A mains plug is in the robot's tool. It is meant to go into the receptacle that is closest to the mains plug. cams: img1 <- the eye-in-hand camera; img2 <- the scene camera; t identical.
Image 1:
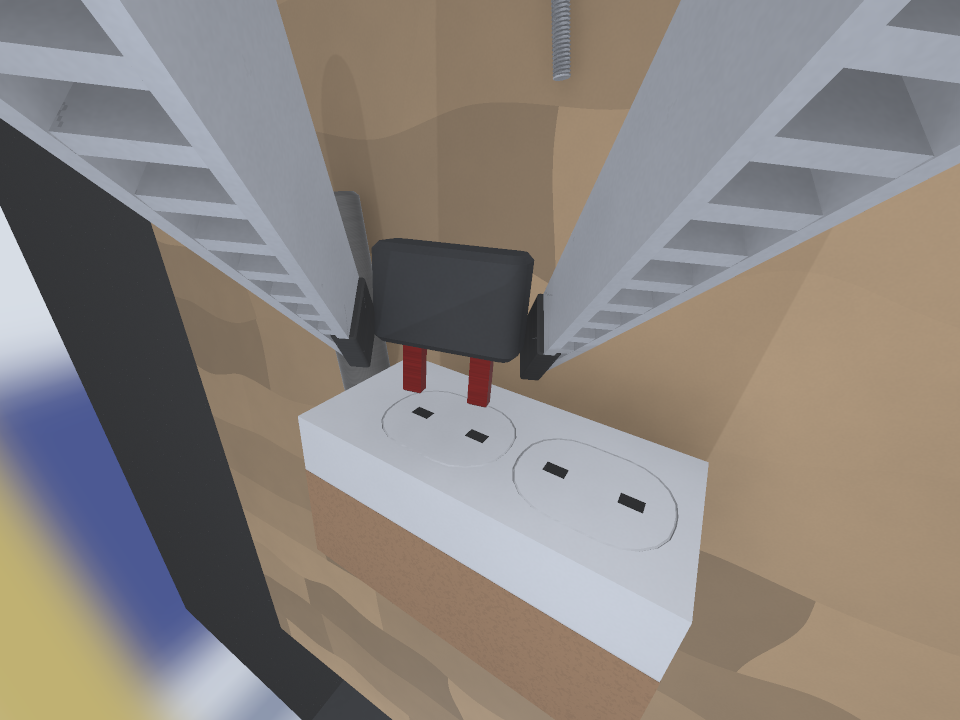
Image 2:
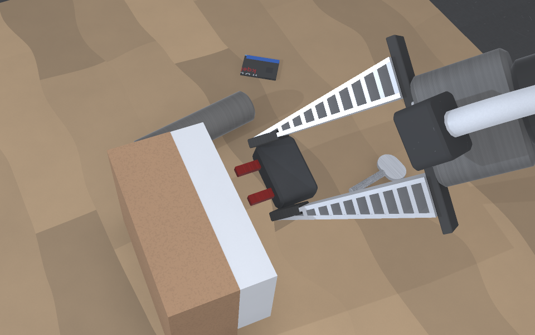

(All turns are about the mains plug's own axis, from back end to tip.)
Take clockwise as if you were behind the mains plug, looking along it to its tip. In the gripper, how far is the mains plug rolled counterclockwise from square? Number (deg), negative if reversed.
-20
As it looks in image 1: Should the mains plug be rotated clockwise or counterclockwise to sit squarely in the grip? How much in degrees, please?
counterclockwise, 20°
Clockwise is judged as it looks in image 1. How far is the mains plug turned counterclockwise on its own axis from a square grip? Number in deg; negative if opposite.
-20
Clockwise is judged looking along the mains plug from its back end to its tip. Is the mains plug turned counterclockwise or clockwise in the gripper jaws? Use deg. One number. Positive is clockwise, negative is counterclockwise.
20
